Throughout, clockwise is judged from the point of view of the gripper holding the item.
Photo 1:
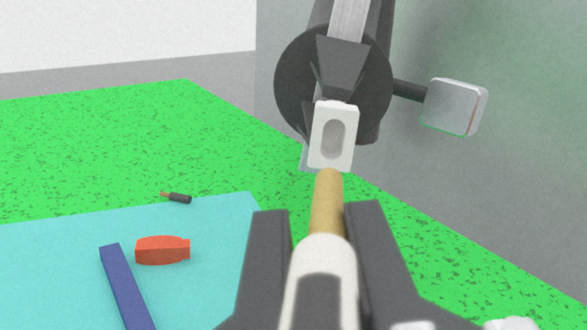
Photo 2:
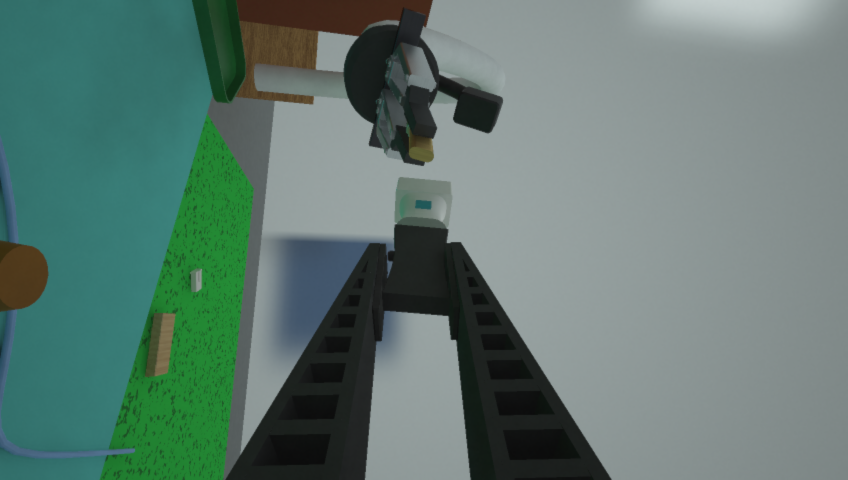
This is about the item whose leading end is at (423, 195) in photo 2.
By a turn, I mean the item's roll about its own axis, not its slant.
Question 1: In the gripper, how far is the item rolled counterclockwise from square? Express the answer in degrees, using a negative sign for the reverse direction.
-5
